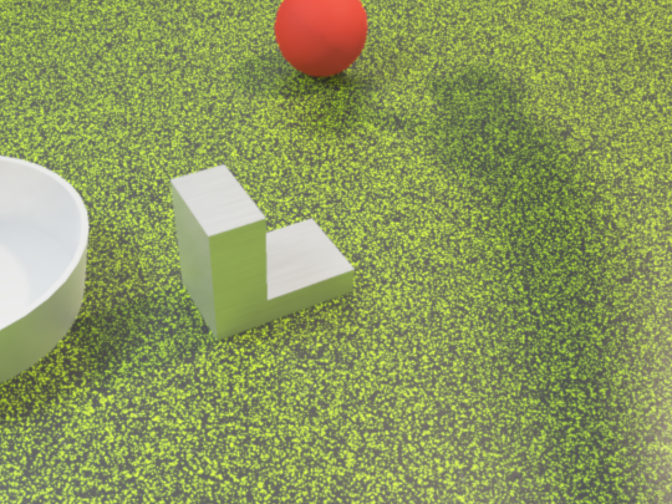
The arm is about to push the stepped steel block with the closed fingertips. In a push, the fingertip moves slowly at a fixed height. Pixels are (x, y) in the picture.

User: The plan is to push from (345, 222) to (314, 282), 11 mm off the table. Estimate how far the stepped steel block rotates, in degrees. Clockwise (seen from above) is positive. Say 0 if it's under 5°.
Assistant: 24
